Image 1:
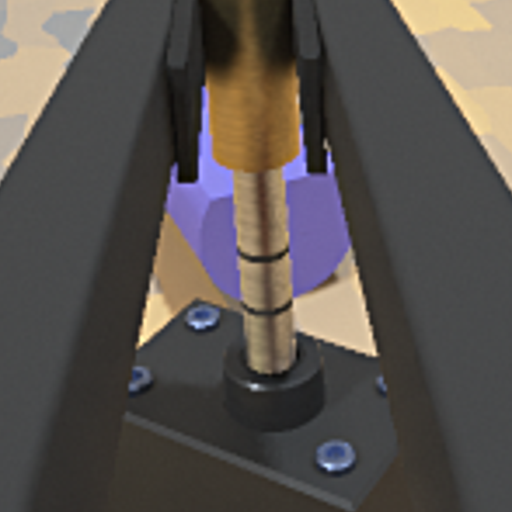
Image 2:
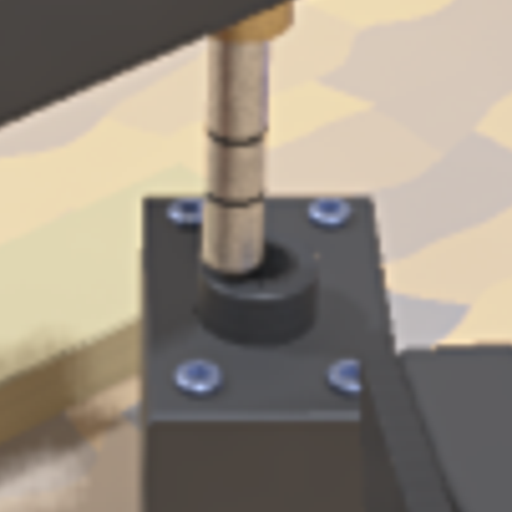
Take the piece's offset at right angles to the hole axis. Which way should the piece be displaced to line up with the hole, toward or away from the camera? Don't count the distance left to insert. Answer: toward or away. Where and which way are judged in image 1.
away
